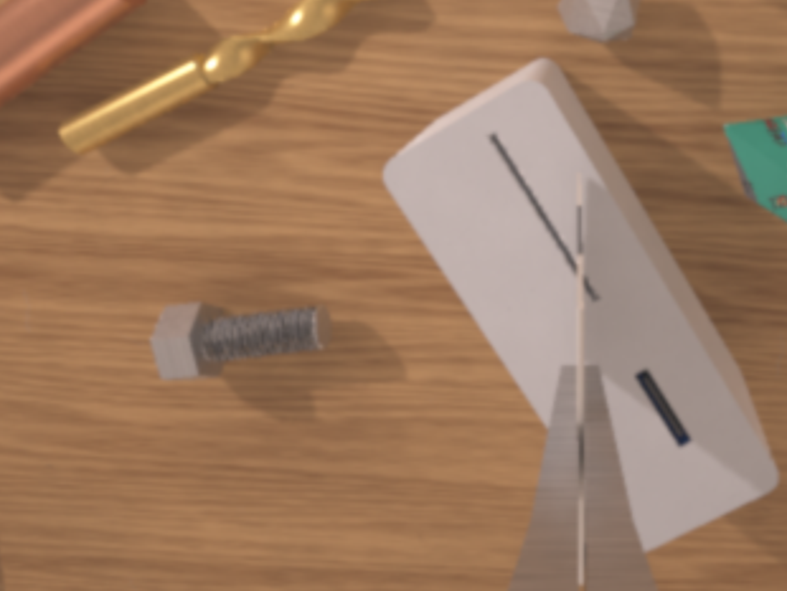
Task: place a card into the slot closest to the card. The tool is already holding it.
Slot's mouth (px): (545, 220)
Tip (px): (578, 267)
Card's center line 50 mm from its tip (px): (579, 353)
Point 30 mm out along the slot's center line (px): (537, 257)
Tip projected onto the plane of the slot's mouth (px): (578, 265)
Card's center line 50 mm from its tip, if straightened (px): (573, 348)
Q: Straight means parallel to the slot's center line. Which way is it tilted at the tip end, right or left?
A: left
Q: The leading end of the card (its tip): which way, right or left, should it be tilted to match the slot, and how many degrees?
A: Right, 2°
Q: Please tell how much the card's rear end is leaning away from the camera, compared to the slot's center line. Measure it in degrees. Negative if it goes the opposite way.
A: +1
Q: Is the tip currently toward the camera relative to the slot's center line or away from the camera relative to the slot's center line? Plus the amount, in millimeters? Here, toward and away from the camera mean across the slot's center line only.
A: Away, 12 mm
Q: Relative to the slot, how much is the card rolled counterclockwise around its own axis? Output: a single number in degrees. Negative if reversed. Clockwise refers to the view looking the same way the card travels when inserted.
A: -31
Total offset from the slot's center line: 16 mm
